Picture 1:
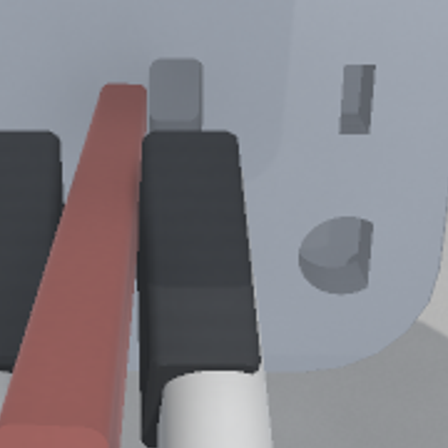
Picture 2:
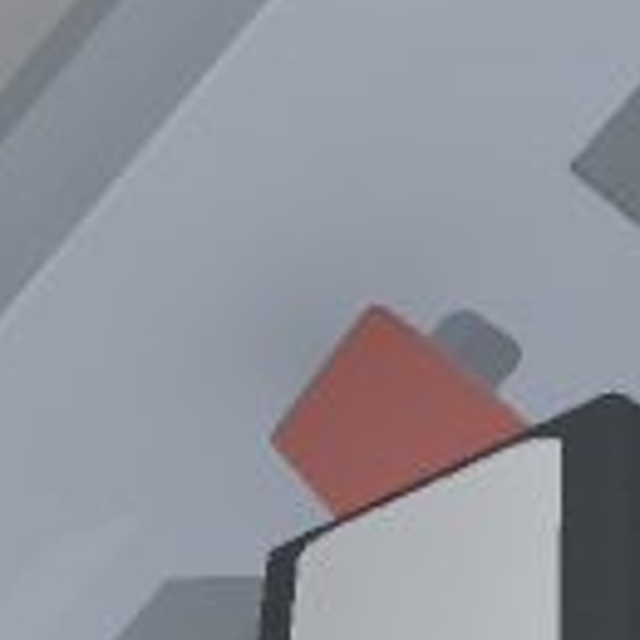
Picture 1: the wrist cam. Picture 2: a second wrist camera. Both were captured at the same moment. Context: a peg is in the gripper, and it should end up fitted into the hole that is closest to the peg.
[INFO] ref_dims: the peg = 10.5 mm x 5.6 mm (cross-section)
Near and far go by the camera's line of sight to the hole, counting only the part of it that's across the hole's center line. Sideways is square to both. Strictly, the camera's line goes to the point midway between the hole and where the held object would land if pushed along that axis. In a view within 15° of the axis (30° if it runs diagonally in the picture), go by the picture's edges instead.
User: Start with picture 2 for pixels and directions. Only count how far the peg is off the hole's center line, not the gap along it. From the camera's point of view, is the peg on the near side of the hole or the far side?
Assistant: The near side.

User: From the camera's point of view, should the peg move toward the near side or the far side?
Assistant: Toward the far side.

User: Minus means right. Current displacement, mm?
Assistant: 4.3 mm

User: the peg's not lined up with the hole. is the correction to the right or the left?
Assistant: to the right

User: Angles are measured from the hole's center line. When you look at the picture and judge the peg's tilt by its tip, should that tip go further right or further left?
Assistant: The tip should go further right.

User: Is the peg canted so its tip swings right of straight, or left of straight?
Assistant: Left

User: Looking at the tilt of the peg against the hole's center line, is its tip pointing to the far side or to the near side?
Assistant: far side
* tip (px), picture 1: [123, 126]
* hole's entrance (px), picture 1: [176, 101]
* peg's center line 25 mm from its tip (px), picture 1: [110, 195]
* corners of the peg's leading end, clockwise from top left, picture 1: [100, 83], [147, 84], [145, 168], [99, 166]
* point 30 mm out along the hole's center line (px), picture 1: [188, 232]
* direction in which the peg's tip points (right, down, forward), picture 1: [0.07, -0.19, 0.98]
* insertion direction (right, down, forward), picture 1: [0.03, -0.36, 0.93]
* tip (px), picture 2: [353, 393]
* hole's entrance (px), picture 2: [435, 394]
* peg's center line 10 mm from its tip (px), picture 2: [418, 457]
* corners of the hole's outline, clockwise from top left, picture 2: [459, 300], [531, 351], [413, 483], [338, 437]
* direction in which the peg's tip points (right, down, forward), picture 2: [-0.46, -0.31, 0.83]
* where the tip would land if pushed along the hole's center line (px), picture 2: [339, 367]
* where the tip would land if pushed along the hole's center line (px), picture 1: [123, 115]
